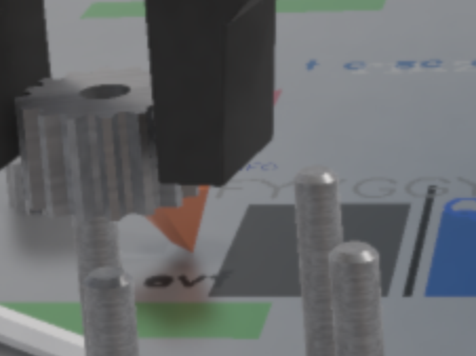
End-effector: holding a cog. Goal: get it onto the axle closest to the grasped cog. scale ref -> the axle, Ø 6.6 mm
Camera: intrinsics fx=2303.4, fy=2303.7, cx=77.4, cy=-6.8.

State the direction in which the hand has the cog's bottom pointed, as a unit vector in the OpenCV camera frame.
[0.09, 0.97, 0.24]
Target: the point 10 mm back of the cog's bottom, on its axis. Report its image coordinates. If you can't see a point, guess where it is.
(107, 118)
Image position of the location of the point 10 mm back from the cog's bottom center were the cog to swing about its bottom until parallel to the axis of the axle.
(107, 118)
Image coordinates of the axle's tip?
(107, 272)
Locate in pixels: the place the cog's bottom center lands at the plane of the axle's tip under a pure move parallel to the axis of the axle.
(121, 274)
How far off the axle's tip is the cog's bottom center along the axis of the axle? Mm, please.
12 mm
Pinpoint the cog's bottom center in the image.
(113, 190)
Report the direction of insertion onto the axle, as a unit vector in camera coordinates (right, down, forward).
[0.09, 0.97, 0.24]
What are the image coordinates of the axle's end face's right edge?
(124, 271)
